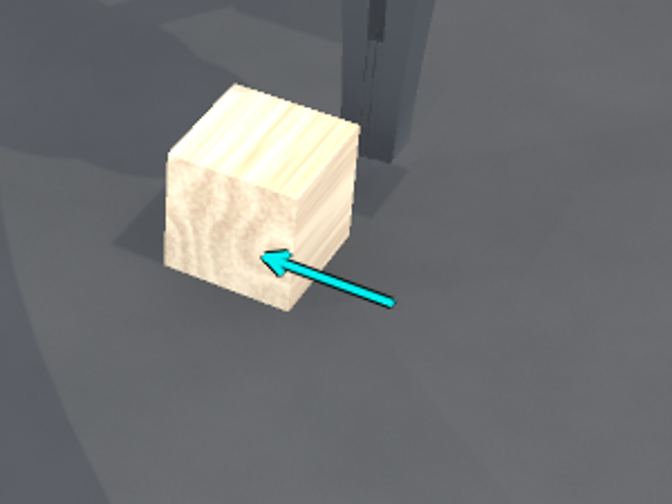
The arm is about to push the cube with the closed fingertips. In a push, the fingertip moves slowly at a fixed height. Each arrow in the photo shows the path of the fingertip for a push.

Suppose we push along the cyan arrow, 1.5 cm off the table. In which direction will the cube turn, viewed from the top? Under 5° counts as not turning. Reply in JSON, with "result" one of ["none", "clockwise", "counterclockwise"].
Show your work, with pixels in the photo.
The push goes from (390, 302) to (266, 257).
In the photo, it goes mostly left.
The center of mass is at (260, 195). Projected to the push's height, it's at (260, 205).
The push's line passes below the center of mass.
Pushing left, below the center of mass, turns it clockwise.
Answer: {"result": "clockwise"}
